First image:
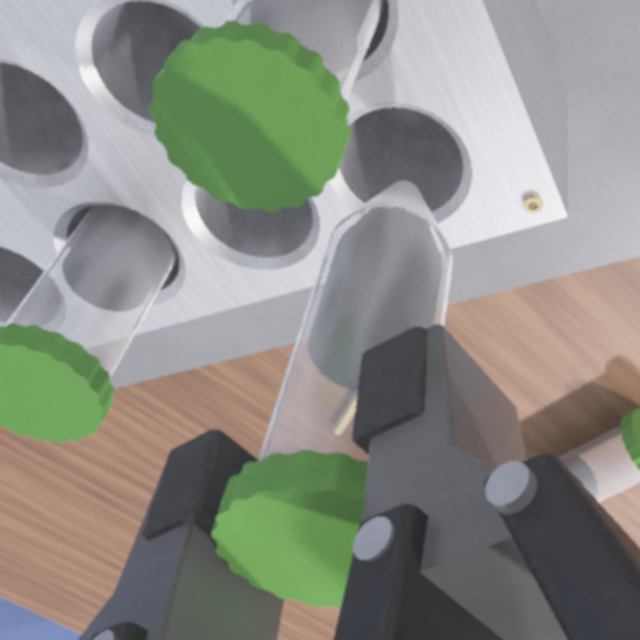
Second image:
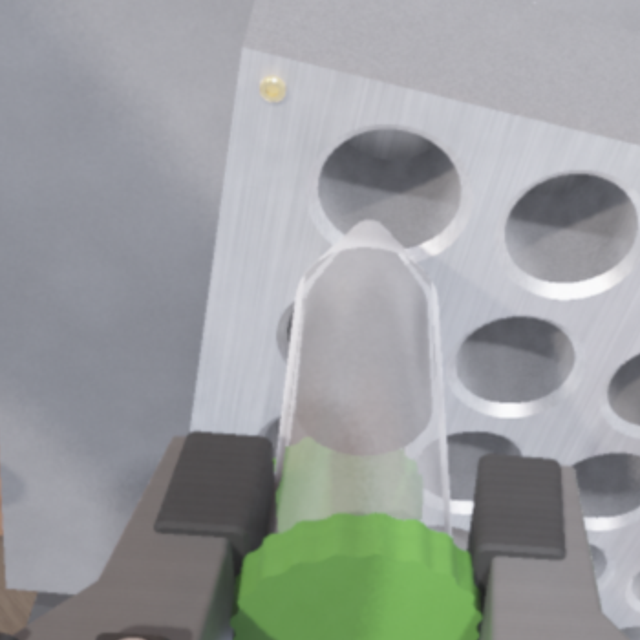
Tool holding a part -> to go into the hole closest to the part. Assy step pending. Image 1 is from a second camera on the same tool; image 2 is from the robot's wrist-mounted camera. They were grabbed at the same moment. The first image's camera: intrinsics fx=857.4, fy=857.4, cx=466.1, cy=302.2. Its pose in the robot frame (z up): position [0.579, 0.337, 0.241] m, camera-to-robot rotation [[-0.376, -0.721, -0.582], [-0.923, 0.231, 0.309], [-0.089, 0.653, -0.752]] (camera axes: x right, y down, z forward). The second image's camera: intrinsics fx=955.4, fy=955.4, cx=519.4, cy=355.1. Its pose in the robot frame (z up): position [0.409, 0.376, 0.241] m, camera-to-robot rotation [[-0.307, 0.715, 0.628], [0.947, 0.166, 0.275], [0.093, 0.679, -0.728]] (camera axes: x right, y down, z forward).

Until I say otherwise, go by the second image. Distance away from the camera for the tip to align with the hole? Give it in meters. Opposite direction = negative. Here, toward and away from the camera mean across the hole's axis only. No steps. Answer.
0.0000

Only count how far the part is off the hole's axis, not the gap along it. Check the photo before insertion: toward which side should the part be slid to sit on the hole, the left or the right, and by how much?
The right, 3.4 mm

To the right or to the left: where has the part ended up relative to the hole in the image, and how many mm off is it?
To the left, 3.4 mm

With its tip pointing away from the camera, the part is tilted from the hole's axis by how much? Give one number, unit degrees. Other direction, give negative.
+1
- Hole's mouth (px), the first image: [398, 169]
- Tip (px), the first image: [404, 192]
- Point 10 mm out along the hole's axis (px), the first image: [391, 197]
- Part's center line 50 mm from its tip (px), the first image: [359, 390]
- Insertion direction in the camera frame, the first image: [0.09, -0.65, 0.75]
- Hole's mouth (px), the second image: [390, 198]
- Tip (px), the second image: [369, 233]
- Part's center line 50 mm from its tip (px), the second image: [363, 450]
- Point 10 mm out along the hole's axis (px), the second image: [389, 231]
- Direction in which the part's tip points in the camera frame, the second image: [-0.10, -0.66, 0.74]
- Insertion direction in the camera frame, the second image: [-0.09, -0.68, 0.73]
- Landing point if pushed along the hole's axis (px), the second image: [371, 197]
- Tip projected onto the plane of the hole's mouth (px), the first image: [412, 162]

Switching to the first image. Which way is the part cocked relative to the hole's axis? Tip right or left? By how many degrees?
Left, 1°

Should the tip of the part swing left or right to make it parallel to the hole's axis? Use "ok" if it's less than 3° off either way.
ok

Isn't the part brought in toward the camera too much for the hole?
Yes

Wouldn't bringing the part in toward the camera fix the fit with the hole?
No
